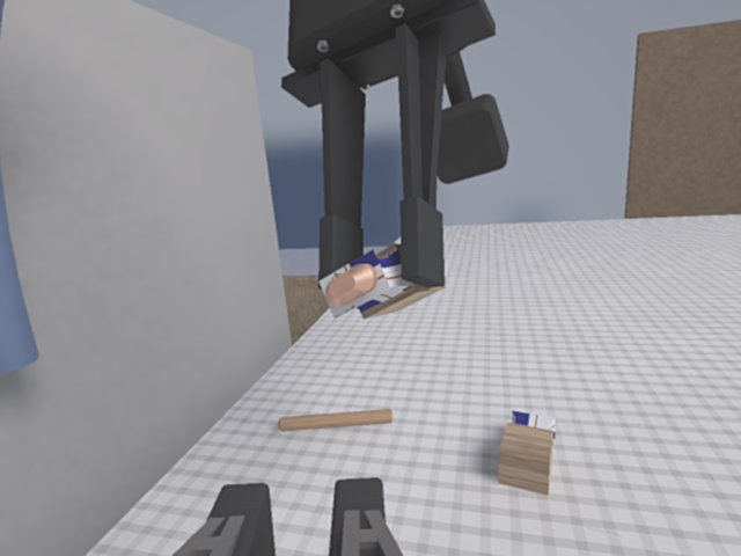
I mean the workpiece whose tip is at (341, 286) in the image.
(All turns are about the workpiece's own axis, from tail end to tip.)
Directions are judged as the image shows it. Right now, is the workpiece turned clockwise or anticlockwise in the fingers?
anticlockwise

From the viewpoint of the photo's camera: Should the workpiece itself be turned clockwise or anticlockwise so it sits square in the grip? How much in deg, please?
19° clockwise

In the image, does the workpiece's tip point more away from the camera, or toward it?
toward

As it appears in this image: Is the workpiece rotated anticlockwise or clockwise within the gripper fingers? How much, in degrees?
19° anticlockwise
